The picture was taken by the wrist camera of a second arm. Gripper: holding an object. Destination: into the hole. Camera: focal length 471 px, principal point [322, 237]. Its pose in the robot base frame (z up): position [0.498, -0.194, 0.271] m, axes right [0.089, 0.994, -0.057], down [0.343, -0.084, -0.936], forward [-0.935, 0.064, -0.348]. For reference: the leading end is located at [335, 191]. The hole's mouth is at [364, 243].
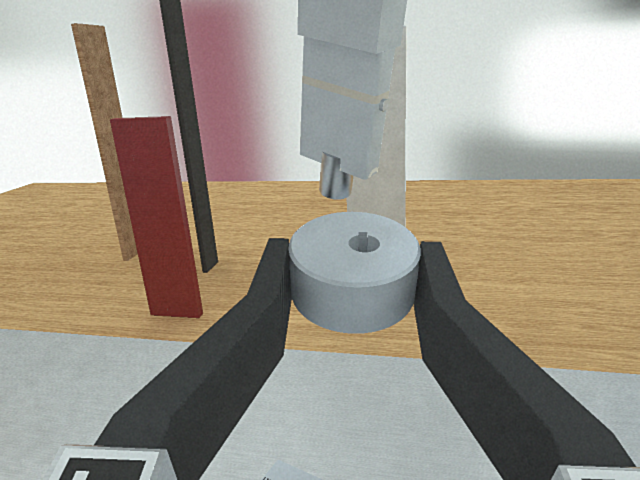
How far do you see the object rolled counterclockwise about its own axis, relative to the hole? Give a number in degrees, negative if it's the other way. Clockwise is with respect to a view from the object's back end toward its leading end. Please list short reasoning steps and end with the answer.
Across its leading end, its midline runs from [323, 186] to [348, 196]
Matched to the hole, that would run from [319, 190] to [350, 192]
So it's rolled about 36° clockwise
=> -36
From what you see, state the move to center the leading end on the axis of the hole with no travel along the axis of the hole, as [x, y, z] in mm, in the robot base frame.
[-0.4, 8.0, -0.1]
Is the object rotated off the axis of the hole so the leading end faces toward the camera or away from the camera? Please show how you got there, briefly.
If it were straight, the object would be seen about 62° from end-on
It's seen about 60° from end-on
Its back end leans 62 - 60 = 2° toward the camera, so its leading end points away from the camera
=> away
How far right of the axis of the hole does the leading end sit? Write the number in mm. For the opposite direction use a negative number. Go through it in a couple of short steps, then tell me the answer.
Leading end at [335, 191], hole at [364, 243]
Gap along the axis ≈ 16.3 mm
Pushed straight in, it lands at [334, 245]
Its miss has a component of 29.3 px left
Scale that way ≈ 3.75 px/mm
Offset = 29.3 / 3.75 = 7.8 mm
=> -7.8
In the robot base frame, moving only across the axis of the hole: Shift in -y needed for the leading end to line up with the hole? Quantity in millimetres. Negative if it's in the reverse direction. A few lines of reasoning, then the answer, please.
Move right ≈ 7.8 mm, along [0.15, 0.99, -0.07]
Move away from the camera ≈ 1.7 mm, along [-0.96, 0.16, 0.22]
y: 7.8 × 0.99 + 1.7 × 0.16 = 8.0 mm
=> -8.0
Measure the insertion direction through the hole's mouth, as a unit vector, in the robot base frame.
[-0.22, -0.03, -0.97]
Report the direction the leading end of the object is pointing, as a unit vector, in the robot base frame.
[-0.27, -0.09, -0.96]
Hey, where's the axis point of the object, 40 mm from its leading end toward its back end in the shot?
[350, 16]
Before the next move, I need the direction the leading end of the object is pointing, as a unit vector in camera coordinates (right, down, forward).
[-0.06, 0.81, 0.58]
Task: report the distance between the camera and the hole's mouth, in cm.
12.7 cm
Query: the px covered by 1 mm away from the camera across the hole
2.1
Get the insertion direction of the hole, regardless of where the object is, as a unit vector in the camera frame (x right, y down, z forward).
[0.01, 0.84, 0.55]
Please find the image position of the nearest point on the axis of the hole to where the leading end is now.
[366, 189]
